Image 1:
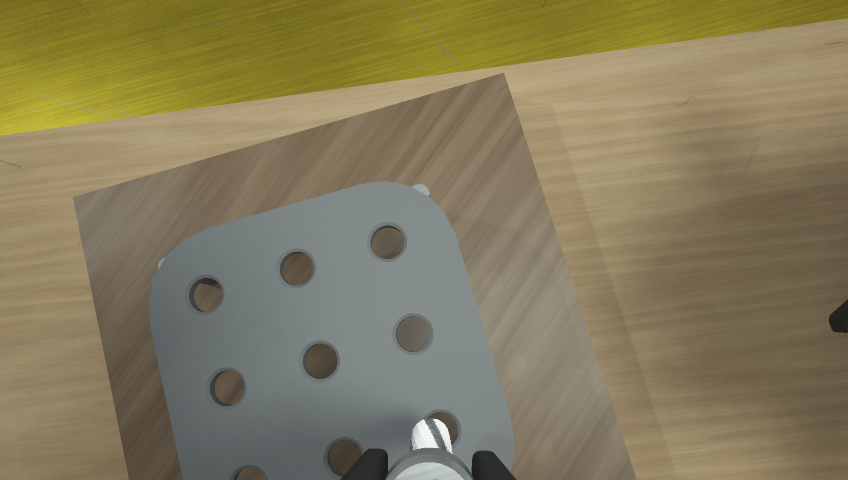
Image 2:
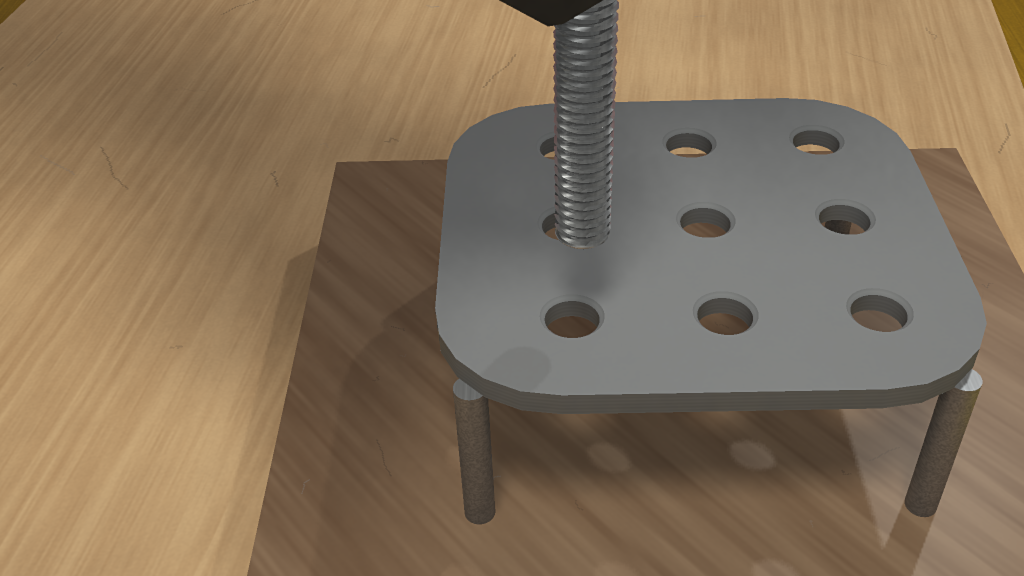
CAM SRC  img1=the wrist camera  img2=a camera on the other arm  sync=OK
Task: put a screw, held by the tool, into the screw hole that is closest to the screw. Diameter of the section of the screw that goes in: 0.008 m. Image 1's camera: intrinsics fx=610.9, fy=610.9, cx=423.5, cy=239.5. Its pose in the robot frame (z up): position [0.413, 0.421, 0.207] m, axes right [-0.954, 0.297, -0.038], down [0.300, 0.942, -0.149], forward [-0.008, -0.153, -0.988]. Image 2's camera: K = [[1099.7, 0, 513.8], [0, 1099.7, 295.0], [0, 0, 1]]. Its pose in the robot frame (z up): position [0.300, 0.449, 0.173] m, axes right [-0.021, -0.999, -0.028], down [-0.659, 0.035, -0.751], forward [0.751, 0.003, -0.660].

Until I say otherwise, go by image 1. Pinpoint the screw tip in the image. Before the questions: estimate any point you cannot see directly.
(430, 437)

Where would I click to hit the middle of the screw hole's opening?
(440, 431)

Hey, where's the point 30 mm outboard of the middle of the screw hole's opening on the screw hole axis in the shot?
(438, 457)

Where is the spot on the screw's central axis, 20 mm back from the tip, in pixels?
(430, 456)

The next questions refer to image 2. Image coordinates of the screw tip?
(582, 232)

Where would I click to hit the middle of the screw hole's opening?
(572, 315)

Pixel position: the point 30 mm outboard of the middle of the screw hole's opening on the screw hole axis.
(573, 146)

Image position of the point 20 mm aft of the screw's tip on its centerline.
(584, 113)

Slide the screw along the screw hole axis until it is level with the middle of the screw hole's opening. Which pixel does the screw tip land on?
(581, 308)

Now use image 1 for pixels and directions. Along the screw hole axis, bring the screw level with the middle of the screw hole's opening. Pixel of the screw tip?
(432, 426)

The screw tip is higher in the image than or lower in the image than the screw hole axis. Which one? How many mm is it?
1.0 mm higher

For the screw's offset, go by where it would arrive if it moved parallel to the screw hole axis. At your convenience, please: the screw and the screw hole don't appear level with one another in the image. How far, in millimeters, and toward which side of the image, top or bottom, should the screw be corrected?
Toward the bottom, 1.0 mm

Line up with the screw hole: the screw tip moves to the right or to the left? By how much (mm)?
1.9 mm right

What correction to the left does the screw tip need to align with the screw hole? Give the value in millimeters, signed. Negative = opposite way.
-1.9

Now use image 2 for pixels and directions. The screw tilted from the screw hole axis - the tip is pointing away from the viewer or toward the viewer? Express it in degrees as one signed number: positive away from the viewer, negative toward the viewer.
+1
